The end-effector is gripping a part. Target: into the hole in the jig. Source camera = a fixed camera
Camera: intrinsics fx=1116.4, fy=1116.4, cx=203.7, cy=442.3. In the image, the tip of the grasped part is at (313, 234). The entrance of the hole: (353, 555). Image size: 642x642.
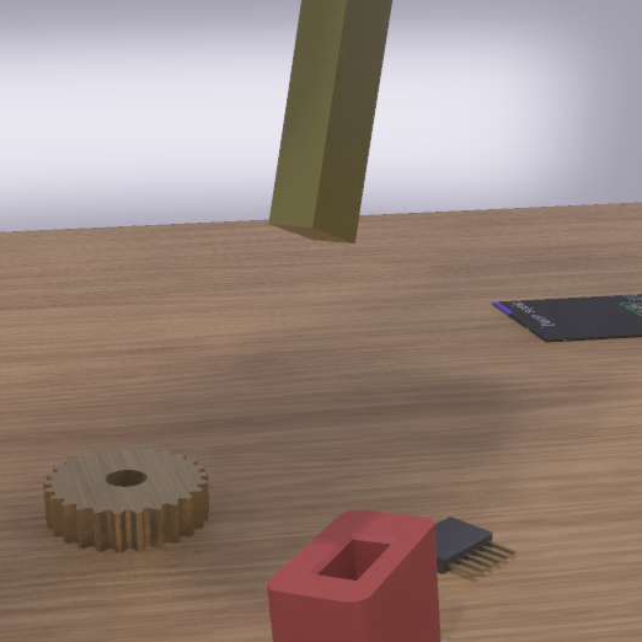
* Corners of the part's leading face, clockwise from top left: (268, 224), (312, 227), (355, 243), (313, 240)
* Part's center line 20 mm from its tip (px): (329, 122)
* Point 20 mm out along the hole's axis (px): (346, 466)
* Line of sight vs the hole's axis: 65°
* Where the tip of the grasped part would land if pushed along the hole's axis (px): (341, 575)
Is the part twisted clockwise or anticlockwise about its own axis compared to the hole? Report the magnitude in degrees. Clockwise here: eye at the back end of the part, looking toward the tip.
0°
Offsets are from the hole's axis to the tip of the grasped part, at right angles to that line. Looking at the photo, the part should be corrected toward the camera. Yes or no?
No
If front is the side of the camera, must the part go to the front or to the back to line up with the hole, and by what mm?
To the back, 9 mm.
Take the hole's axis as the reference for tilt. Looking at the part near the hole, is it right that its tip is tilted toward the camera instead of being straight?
Yes
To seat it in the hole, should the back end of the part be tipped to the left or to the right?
left
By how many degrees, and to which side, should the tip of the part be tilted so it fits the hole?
13° to the right
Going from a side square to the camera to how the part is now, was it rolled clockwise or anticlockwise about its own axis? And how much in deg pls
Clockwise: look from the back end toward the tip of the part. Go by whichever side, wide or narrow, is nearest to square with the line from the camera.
Clockwise, 26°
